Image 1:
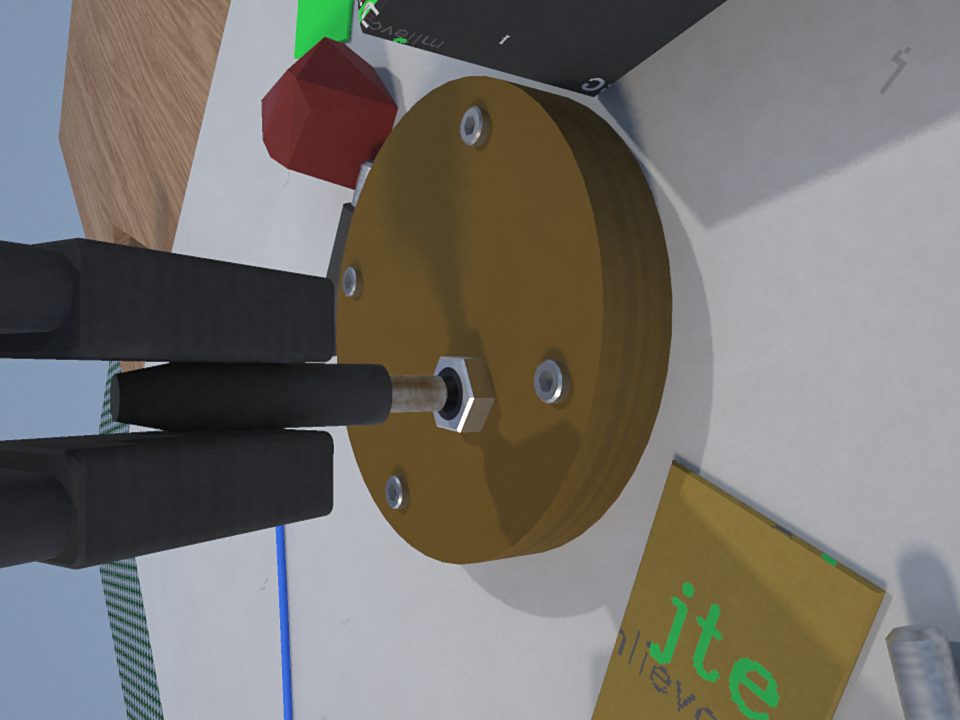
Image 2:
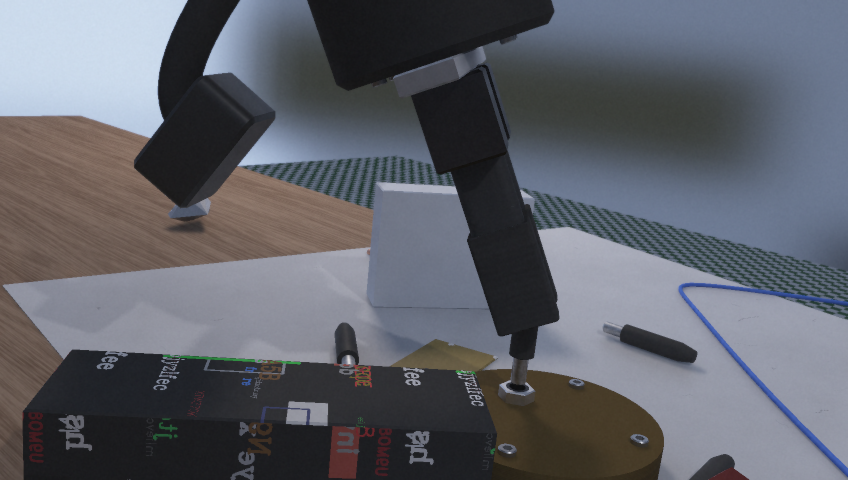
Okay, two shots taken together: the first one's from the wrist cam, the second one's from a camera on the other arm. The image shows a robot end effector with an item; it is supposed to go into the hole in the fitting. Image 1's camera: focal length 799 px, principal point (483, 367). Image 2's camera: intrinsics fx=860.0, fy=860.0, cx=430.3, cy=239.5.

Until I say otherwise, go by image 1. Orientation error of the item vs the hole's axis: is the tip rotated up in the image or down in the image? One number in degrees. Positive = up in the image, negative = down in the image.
+0.2
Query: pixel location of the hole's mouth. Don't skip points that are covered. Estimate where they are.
(448, 393)
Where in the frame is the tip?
(441, 393)
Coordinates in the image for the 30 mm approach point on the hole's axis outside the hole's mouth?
(259, 395)
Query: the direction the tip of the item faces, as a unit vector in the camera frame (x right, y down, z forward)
[0.82, 0.01, 0.58]
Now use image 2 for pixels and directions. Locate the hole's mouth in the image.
(517, 386)
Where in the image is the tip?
(517, 383)
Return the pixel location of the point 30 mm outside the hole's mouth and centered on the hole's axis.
(528, 307)
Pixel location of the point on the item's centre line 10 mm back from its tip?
(521, 357)
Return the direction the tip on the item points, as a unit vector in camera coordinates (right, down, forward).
[-0.10, 0.96, 0.25]
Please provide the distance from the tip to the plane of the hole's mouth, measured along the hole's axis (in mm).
1
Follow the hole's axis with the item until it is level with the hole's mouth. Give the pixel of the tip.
(517, 387)
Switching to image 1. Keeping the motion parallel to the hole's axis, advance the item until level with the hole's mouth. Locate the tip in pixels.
(448, 393)
